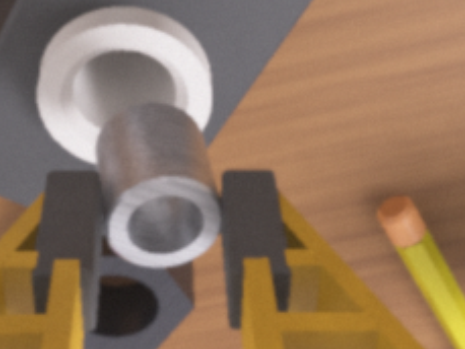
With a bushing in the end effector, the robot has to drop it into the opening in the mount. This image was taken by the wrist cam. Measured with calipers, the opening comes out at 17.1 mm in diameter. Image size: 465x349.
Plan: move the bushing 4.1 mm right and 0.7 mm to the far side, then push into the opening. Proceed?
No. That move goes the wrong way. Swing the bushing's rear end 7 degrees left, pivoting on its leading end. Move the bushing 4.1 mm left and 0.7 mm to the far side. Then push it straight in.
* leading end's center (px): (149, 148)
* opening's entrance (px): (124, 100)
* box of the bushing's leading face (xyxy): [94, 102, 203, 190]
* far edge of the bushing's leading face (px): (147, 190)
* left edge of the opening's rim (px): (72, 98)
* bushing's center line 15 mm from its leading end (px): (162, 212)
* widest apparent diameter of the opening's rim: 105 px
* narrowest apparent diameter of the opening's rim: 86 px
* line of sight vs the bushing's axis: 38 degrees
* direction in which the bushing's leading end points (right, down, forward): [-0.15, -0.66, 0.74]
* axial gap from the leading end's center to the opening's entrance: 13.4 mm
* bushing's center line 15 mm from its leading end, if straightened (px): (148, 213)
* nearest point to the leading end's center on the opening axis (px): (122, 151)
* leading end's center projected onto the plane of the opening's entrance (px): (149, 97)
